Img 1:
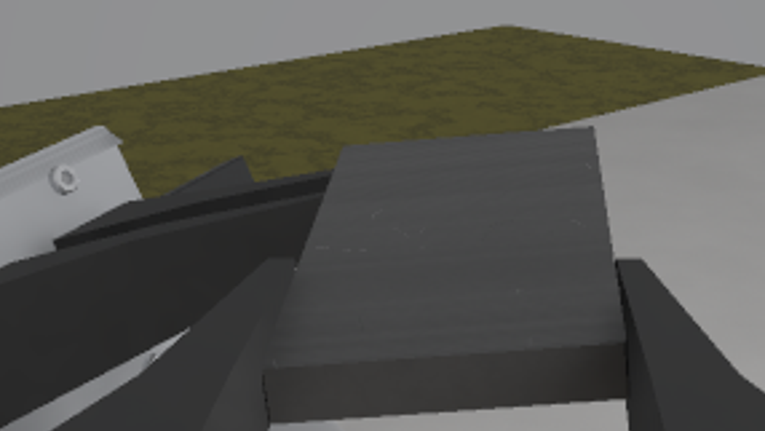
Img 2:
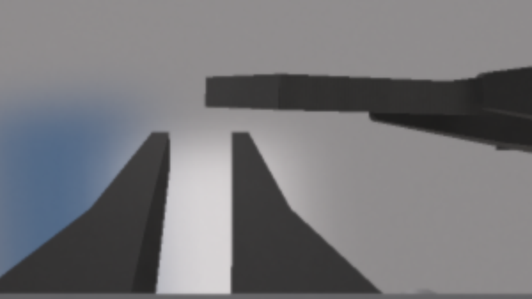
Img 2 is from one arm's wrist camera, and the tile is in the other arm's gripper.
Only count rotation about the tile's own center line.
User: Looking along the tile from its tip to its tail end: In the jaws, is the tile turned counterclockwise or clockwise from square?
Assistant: Clockwise

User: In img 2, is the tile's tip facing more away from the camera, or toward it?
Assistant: Toward
